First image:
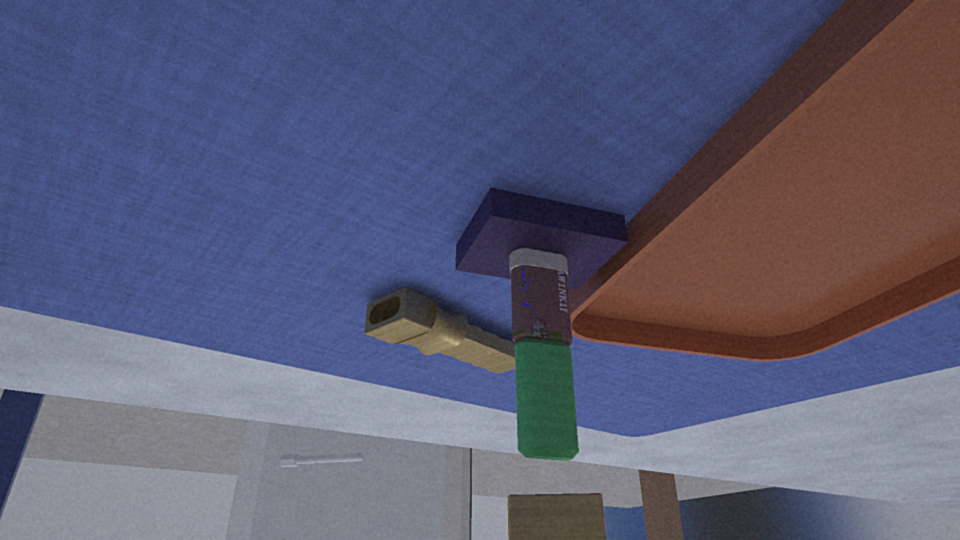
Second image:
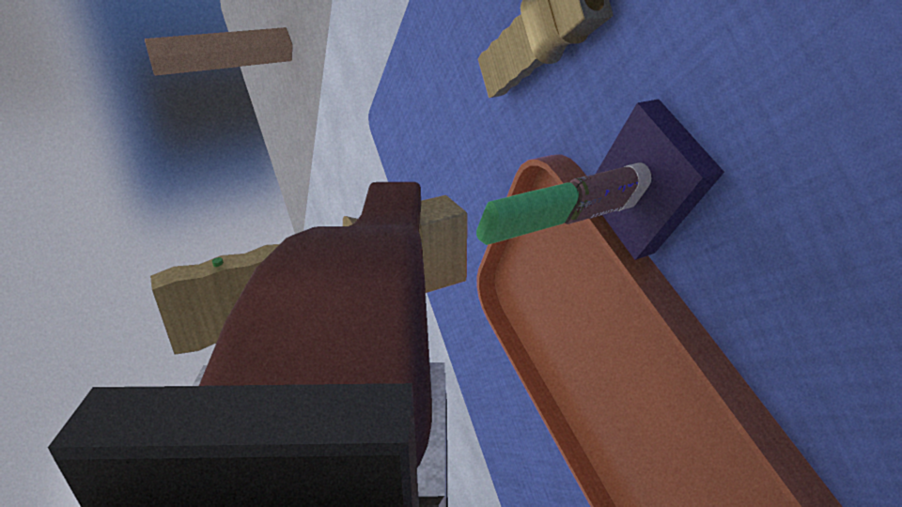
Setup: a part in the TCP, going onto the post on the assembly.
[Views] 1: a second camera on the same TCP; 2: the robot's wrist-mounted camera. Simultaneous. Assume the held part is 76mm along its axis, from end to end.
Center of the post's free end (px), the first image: (548, 458)
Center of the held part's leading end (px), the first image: (554, 497)
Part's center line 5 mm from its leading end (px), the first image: (555, 519)
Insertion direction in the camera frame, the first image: [0.00, -0.88, 0.48]
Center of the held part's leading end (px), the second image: (456, 238)
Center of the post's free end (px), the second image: (482, 225)
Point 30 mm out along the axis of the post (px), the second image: (386, 250)
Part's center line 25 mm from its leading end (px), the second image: (372, 260)
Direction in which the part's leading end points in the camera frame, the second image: [0.88, -0.24, 0.40]
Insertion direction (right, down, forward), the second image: [0.88, -0.24, 0.40]
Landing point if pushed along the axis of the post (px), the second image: (485, 230)
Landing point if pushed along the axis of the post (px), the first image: (552, 456)

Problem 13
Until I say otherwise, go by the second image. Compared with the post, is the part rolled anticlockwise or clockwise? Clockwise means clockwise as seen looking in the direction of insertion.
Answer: Anticlockwise

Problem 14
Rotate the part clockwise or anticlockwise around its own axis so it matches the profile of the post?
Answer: Clockwise

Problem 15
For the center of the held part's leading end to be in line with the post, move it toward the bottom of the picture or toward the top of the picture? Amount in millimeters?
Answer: Up, 2 mm

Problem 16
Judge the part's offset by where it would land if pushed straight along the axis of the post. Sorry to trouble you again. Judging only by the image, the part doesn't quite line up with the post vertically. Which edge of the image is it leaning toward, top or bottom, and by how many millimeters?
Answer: Bottom, 2 mm

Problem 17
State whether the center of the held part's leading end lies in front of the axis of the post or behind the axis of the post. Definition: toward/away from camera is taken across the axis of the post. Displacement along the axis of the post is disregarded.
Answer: In front

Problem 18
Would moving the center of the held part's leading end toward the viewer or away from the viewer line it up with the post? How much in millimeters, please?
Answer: Away, 1 mm
